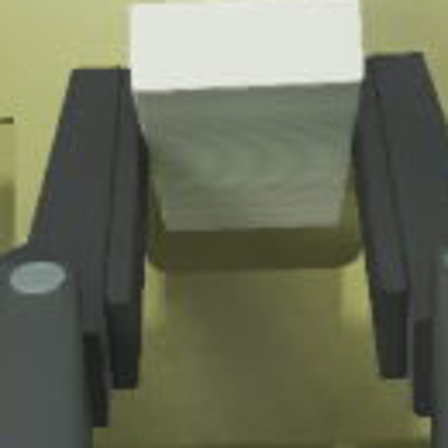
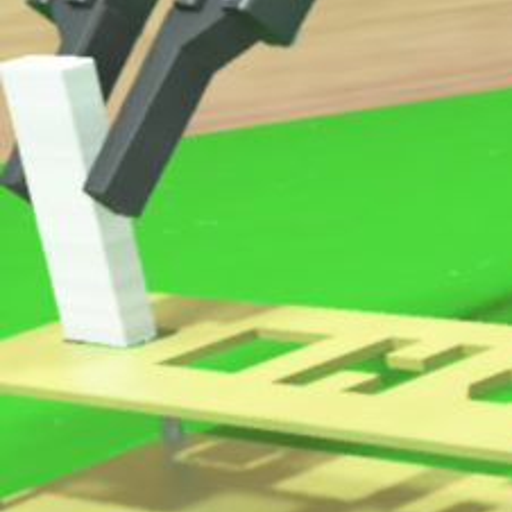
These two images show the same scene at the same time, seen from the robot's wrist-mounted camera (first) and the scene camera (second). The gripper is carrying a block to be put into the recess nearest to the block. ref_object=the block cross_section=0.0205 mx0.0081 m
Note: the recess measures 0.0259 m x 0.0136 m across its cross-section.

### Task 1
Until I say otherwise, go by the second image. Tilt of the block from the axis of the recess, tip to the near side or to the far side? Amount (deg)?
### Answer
2° to the far side

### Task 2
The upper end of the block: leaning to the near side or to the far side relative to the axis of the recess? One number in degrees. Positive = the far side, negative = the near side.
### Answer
-2

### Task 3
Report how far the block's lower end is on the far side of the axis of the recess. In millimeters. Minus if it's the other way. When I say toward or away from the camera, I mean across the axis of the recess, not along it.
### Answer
-1
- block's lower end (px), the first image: x=251, y=195
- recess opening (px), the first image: x=252, y=214
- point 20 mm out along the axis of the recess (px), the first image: x=256, y=172
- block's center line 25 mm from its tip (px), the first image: x=249, y=137
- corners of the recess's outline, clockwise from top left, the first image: x=140, y=162, x=360, y=154, x=366, y=267, x=143, y=274
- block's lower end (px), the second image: x=111, y=336
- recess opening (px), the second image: x=120, y=335
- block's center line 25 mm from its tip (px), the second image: x=82, y=216
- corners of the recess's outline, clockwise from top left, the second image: x=55, y=341, x=110, y=322, x=186, y=330, x=131, y=350
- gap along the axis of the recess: 0 mm
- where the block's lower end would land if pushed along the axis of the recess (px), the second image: x=111, y=339
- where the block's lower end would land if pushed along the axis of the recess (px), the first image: x=251, y=195

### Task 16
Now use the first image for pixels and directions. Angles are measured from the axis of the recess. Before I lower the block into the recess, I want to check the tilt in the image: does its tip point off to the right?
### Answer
Yes

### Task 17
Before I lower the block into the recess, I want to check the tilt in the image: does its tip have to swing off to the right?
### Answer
No

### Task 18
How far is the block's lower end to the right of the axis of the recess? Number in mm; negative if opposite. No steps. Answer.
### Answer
0
